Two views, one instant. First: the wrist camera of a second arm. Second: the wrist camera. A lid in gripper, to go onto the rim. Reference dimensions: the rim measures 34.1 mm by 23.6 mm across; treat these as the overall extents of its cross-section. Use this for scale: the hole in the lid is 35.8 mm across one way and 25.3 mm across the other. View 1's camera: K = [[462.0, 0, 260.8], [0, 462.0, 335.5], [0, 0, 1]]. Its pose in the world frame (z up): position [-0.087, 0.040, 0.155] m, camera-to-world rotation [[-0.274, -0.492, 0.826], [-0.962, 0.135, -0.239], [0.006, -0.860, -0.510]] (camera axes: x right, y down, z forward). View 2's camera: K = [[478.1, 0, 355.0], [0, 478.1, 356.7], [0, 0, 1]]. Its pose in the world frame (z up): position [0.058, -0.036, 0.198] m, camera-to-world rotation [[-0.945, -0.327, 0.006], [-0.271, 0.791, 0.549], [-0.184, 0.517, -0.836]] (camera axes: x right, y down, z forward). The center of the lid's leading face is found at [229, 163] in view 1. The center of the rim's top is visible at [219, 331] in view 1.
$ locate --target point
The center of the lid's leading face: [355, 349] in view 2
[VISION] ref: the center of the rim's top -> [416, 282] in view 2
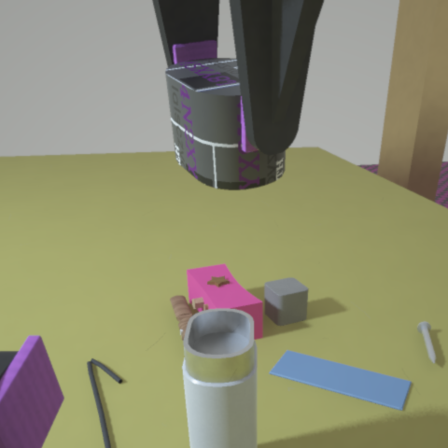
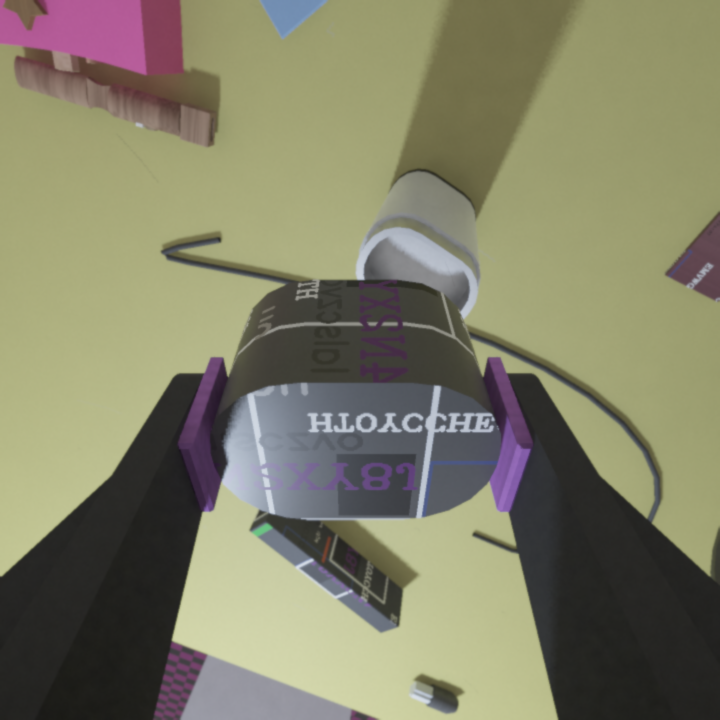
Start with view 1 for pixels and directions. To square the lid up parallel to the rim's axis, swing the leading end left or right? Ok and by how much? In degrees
1 deg left
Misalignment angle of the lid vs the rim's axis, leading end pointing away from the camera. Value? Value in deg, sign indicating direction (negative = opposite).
+12
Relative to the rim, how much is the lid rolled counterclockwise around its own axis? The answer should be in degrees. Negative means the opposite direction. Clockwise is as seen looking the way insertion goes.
+30
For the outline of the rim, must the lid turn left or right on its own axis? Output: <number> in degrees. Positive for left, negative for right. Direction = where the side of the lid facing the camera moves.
+30
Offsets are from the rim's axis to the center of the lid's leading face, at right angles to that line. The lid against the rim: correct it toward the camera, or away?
toward the camera
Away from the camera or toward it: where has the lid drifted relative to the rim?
Away from it
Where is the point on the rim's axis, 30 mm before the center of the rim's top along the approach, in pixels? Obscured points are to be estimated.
[216, 247]
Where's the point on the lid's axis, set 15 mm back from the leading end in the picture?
[226, 111]
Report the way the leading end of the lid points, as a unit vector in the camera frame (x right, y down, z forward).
[0.00, 0.73, 0.68]
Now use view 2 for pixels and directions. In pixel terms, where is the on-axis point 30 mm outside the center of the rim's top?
[405, 334]
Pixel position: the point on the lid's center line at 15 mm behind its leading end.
[355, 410]
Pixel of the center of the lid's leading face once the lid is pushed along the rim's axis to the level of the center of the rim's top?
[392, 248]
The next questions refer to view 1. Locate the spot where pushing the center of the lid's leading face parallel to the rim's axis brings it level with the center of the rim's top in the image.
[233, 316]
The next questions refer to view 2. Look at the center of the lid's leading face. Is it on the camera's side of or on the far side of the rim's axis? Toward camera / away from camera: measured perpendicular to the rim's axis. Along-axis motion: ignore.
Camera's side
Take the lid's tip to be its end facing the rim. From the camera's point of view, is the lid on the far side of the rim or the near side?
The near side
